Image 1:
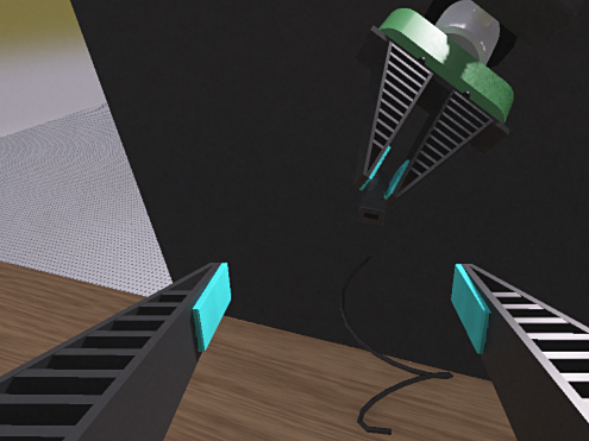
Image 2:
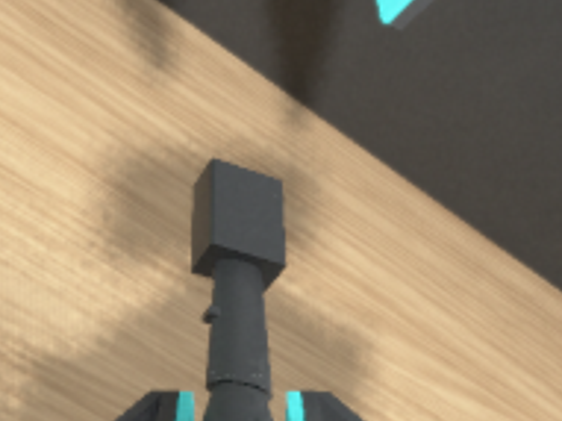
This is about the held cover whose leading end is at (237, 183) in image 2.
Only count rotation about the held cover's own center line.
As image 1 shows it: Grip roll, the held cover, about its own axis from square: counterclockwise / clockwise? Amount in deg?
26.1 deg counterclockwise

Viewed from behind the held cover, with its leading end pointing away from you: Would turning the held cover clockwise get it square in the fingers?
no

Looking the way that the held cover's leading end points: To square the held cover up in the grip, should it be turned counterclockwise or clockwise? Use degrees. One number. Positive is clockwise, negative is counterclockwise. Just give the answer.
-26.1
